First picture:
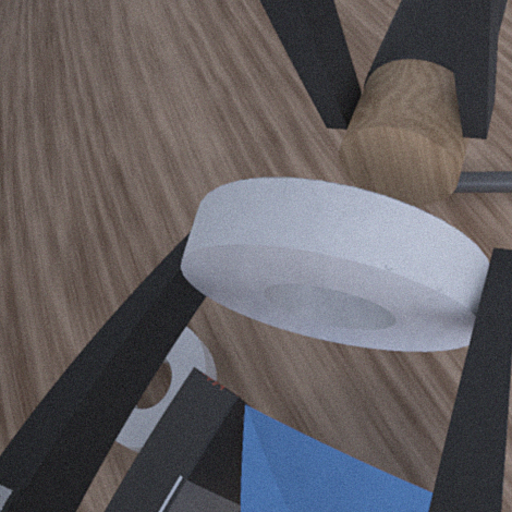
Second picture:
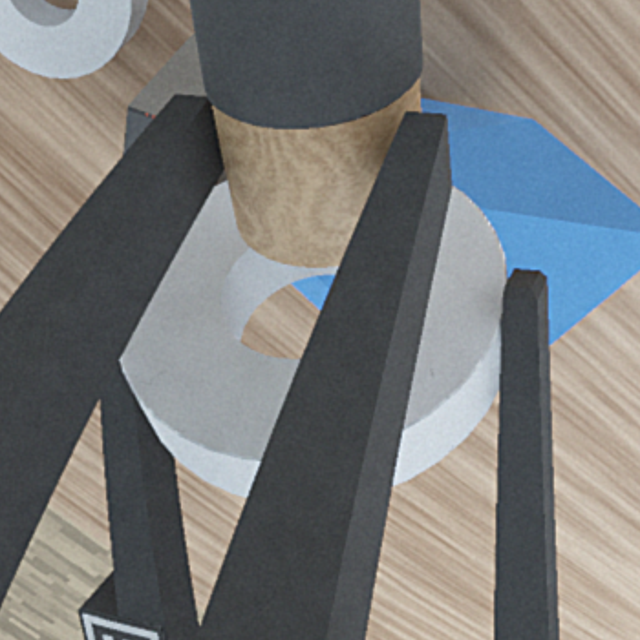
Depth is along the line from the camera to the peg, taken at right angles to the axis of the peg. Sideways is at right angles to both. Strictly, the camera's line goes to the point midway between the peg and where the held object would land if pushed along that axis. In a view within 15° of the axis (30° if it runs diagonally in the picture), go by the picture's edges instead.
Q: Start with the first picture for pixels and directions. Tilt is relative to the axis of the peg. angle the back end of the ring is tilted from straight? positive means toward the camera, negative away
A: -7°
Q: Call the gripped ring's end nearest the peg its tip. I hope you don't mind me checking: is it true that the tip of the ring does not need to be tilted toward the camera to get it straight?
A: Yes
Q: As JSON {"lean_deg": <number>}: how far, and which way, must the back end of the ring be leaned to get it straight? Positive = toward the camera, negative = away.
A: {"lean_deg": 7}
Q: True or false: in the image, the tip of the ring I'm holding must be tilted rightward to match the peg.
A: True
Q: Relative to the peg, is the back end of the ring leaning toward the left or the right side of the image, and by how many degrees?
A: Toward the right side, 4 degrees
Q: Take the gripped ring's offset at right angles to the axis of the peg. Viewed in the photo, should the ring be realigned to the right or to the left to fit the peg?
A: Right
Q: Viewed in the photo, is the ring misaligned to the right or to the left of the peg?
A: Left
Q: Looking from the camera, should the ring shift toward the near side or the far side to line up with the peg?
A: Near side
